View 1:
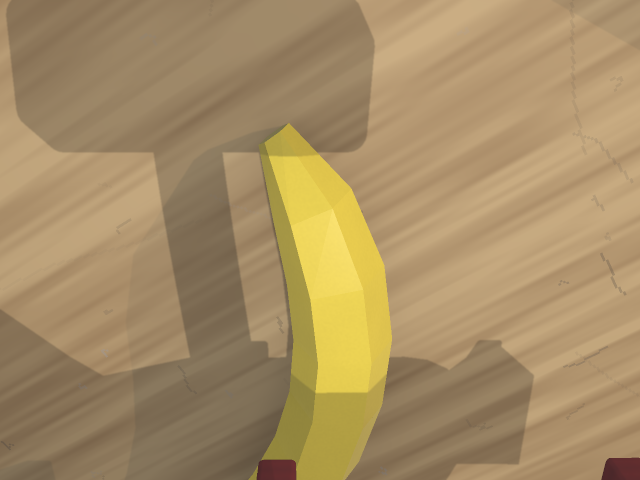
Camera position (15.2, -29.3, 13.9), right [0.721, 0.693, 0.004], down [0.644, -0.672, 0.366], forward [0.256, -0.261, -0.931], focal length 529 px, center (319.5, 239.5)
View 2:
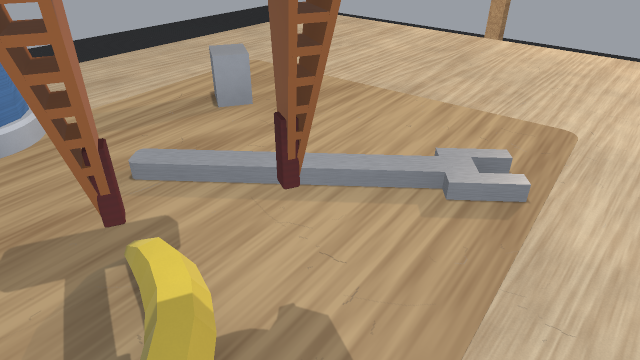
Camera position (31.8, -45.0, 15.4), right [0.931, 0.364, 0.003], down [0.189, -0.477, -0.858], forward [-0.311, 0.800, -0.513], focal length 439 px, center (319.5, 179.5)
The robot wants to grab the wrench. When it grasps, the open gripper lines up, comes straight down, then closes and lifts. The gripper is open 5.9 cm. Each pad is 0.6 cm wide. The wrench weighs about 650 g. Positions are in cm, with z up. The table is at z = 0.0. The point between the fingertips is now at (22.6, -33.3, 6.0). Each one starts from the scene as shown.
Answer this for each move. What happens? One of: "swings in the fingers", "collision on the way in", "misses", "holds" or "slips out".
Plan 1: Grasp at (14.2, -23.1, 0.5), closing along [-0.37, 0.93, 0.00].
swings in the fingers
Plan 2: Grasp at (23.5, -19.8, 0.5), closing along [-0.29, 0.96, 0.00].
holds
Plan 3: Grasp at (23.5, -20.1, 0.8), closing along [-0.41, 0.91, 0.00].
holds
